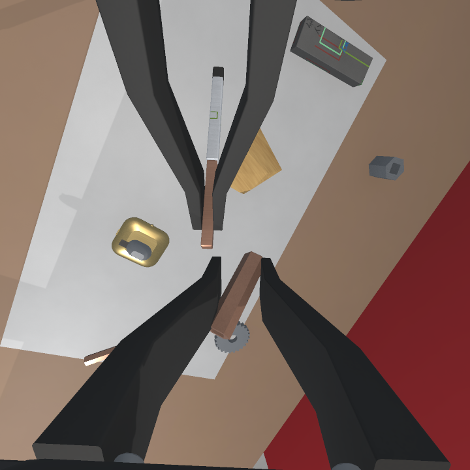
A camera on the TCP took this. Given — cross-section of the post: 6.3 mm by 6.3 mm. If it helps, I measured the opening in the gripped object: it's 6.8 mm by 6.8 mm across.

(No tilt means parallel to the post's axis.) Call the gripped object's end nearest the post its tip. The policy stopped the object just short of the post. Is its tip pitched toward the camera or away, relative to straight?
Its tip is pitched away from the camera.
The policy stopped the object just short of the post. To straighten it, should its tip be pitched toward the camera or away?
Its tip should be pitched toward the camera.
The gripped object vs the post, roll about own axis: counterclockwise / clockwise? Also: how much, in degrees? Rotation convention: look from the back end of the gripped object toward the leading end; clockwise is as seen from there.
1° counterclockwise
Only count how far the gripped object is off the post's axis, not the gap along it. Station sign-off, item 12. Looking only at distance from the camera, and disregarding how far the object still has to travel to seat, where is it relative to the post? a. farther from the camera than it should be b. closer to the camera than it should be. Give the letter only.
a
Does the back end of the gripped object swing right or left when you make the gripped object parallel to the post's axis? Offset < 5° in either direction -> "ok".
right
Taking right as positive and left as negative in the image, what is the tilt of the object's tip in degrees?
25°
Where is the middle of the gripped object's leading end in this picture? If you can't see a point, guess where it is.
(255,258)
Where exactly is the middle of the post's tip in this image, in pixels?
(206,247)
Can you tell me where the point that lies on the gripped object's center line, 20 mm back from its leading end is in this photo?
(240,288)
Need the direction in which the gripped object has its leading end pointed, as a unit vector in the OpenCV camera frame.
[0.44, -0.74, 0.51]
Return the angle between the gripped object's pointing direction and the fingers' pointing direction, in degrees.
43
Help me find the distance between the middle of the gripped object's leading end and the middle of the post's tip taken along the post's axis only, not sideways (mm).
4.2
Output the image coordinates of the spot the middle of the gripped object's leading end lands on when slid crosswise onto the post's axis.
(206,255)
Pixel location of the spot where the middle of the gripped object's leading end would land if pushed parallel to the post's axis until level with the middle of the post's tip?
(255,251)
